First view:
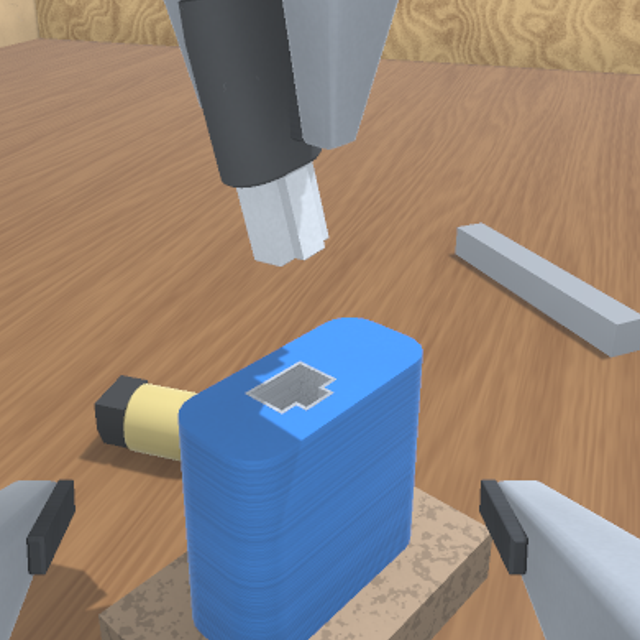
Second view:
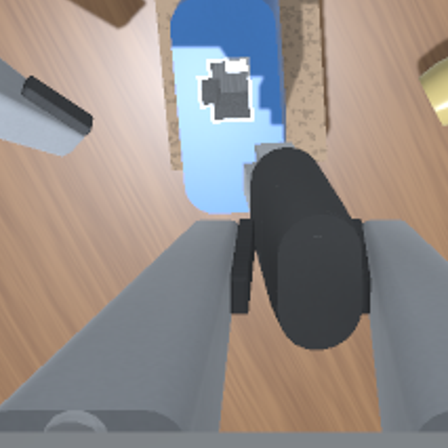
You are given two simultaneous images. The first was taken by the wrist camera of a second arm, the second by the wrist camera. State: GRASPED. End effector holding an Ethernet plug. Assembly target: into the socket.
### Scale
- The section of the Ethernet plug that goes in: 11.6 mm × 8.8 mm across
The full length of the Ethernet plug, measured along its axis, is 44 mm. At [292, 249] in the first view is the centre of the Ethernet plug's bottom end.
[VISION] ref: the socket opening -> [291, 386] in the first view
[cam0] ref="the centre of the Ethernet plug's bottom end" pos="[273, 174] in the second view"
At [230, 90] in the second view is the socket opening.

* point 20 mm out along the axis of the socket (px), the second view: [223, 130]
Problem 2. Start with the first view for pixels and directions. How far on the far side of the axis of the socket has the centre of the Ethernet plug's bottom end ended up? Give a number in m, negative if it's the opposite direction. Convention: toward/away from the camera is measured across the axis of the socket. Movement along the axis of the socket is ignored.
0.0124
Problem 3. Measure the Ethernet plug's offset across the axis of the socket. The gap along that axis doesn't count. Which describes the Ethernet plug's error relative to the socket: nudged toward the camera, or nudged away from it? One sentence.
It's nudged away from the camera.
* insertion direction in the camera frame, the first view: [0.01, 0.92, 0.38]
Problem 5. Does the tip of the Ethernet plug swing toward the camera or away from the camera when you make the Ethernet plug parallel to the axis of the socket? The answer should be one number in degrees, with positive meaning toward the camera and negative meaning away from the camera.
0.0
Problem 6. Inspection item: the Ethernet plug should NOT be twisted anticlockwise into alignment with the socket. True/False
False
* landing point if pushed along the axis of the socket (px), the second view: [274, 131]
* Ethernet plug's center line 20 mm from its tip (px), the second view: [290, 214]
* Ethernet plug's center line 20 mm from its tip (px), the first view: [266, 138]
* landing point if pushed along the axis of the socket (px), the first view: [292, 347]
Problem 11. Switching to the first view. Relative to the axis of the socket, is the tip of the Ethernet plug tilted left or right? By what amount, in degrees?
12.0° right
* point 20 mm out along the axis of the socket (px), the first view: [290, 277]
